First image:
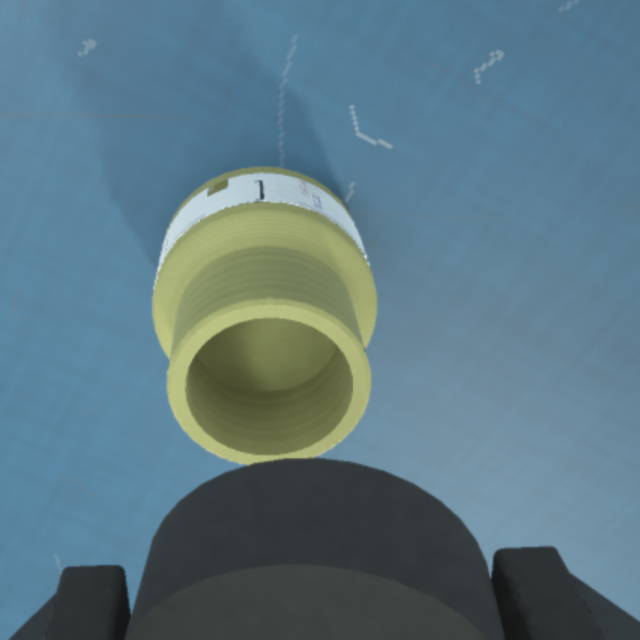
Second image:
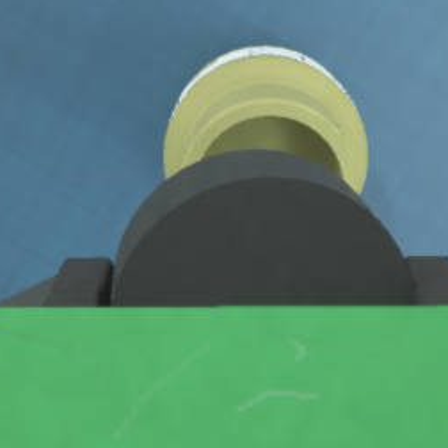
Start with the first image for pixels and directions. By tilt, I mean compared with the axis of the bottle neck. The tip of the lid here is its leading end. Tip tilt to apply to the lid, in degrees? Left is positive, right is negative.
+5.9°

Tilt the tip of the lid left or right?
Left

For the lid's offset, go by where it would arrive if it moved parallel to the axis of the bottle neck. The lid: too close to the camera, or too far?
Too close

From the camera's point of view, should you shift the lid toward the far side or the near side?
The far side

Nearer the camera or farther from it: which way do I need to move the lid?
Farther from it.

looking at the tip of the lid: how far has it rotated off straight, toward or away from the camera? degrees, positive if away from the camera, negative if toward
+1.9°

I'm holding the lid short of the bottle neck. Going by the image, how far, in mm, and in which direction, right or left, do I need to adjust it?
3.6 mm, left

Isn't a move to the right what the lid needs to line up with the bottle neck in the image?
No

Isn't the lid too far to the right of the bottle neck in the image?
Yes
